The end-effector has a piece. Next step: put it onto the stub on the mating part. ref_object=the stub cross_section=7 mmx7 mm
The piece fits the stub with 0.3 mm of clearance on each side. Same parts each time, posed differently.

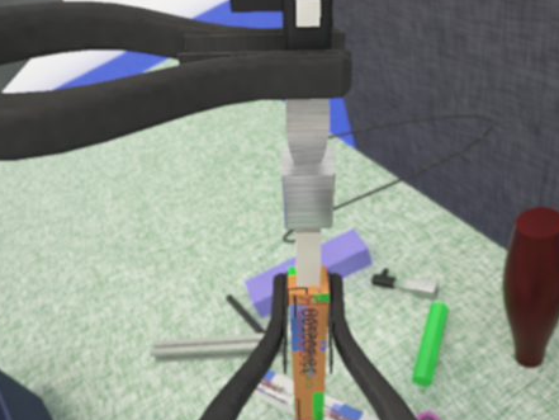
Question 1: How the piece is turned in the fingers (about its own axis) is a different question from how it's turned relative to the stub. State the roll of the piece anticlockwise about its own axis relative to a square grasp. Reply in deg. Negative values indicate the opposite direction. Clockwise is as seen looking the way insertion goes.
0
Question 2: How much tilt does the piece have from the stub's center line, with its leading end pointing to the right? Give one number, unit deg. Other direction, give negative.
0
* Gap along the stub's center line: 3.4 mm

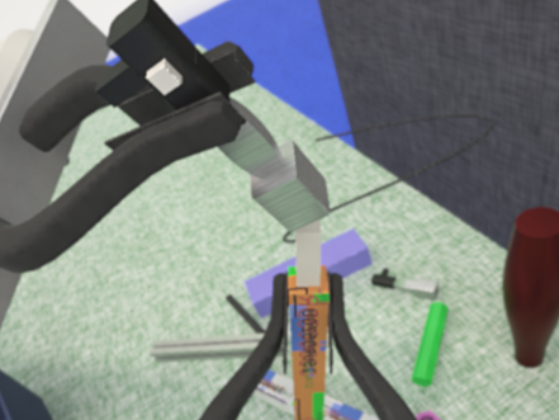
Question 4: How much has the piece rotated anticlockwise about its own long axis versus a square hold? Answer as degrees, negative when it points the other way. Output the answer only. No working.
15
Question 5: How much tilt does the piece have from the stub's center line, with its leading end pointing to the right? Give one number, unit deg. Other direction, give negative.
31
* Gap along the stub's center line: 6.3 mm

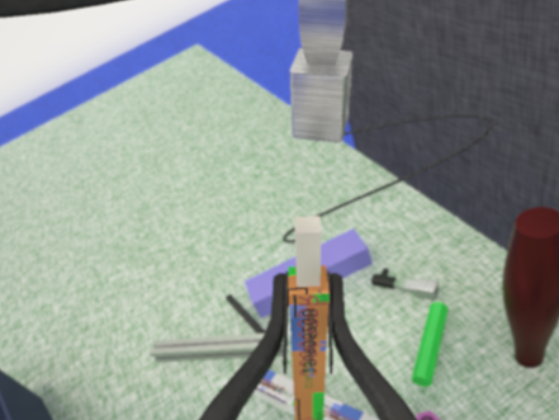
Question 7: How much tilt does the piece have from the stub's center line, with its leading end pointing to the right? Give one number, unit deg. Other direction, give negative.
0
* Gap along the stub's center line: 22.4 mm

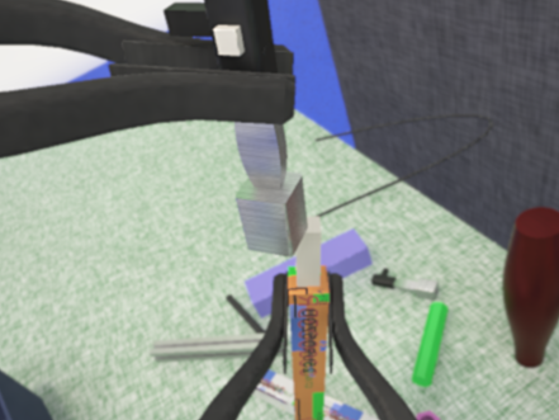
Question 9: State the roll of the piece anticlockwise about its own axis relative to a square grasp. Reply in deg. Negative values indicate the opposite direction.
-22
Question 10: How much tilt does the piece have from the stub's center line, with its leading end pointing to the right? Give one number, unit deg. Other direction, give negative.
5
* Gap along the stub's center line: 1.5 mm

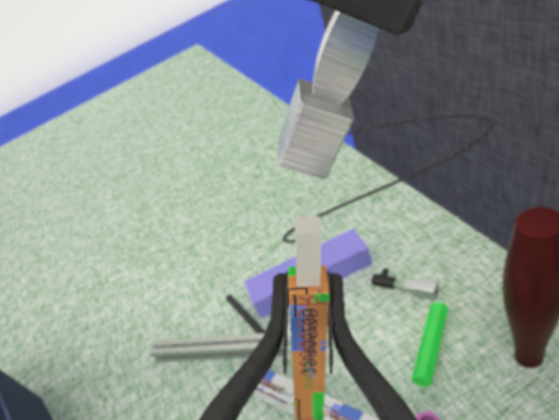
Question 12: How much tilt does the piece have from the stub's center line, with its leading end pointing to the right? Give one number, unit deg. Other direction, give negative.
-21
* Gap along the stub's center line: 17.7 mm

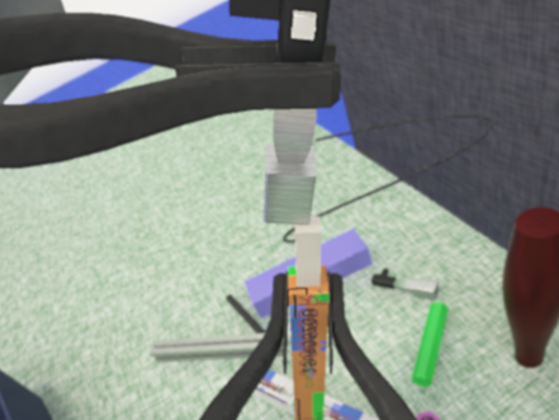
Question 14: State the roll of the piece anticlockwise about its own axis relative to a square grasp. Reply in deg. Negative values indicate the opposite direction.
-1
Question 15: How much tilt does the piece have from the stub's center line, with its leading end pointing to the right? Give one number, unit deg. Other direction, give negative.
-6
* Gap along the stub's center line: 1.1 mm
